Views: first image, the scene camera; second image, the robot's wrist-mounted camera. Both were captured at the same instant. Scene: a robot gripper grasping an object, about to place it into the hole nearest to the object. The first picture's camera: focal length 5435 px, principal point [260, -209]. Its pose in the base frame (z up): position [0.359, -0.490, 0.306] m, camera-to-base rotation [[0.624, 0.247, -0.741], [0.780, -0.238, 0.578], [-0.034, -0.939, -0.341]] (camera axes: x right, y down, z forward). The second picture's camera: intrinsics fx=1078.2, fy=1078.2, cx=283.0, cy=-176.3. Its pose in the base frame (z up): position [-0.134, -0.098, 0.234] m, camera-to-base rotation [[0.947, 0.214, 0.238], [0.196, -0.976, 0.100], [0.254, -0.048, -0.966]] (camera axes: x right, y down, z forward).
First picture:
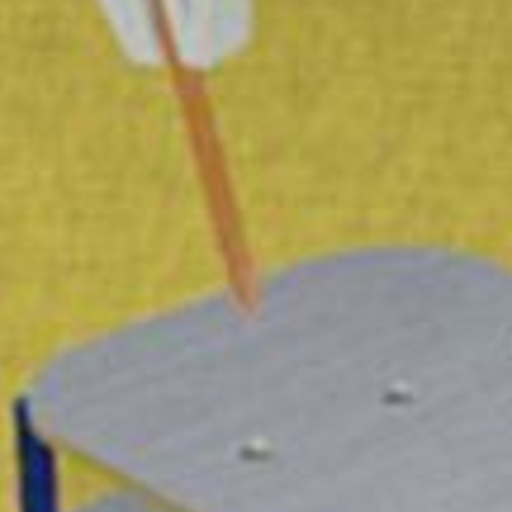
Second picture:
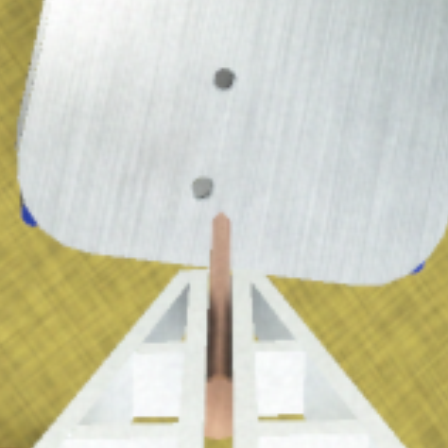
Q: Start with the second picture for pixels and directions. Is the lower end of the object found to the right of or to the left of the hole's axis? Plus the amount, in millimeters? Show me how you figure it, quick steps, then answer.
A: Tip at [221, 212], hole at [202, 189]
Gap along the axis ≈ 15.8 mm
Pushed straight in, it lands at [205, 188]
Its miss has a component of 2.5 px right
Scale that way ≈ 5.06 px/mm
Offset = 2.5 / 5.06 = 0.5 mm
=> right, 0.5 mm
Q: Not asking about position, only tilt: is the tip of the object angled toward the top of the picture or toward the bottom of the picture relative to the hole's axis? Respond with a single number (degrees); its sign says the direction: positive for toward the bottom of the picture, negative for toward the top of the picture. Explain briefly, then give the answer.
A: Tip at [221, 212]
50 mm back along its center line: [219, 359]
If it were straight, that would be at [293, 322]
The difference has a component of 32.7 px toward the bottom of the picture
At about 7.53 px/mm, that's 32.7 / 7.53 = 4.3 mm
Its tail end leans asin(4.3 / 50) = 5° that way, so its tip points toward the top of the picture
=> -5
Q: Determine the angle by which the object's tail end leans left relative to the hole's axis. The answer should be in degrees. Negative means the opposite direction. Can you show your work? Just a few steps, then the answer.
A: Tip at [221, 212]
50 mm back along its center line: [219, 359]
If it were straight, that would be at [293, 322]
The difference has a component of 72.6 px left
At about 7.21 px/mm, that's 72.6 / 7.21 = 10.1 mm
Its tail end leans asin(10.1 / 50) = 12° that way, so its tip points right
=> 12
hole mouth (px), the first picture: [255, 450]
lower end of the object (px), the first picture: [254, 326]
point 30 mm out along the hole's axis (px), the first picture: [246, 211]
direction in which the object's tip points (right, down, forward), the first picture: [0.24, 0.93, 0.27]
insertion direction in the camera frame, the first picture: [0.03, 0.94, 0.34]
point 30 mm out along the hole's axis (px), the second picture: [235, 238]
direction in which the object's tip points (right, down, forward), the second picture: [-0.05, -0.04, 1.00]
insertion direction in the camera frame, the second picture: [-0.25, 0.05, 0.97]
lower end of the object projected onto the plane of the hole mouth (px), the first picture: [259, 451]
